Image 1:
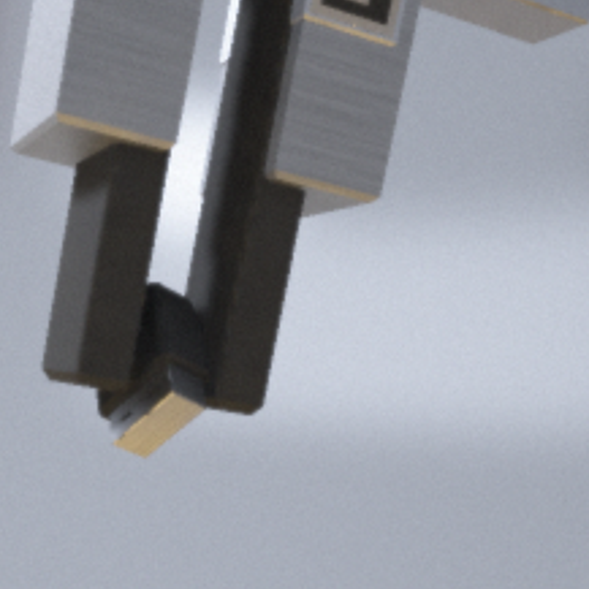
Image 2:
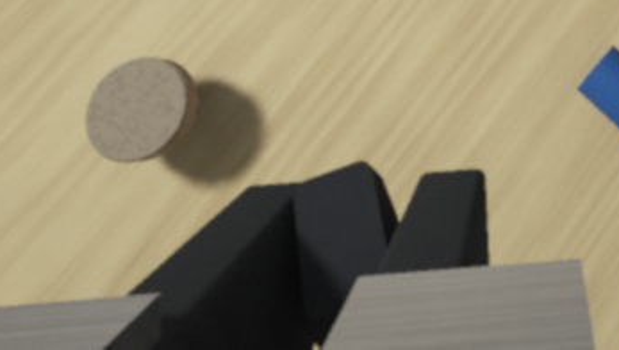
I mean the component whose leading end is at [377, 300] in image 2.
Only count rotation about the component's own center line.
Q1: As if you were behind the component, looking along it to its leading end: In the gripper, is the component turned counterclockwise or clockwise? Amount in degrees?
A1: Counterclockwise, 18°
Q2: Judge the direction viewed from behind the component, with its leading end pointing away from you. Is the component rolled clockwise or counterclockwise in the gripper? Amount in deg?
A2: Counterclockwise, 18°
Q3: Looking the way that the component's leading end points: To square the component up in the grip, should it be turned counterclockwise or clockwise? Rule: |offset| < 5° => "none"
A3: Clockwise
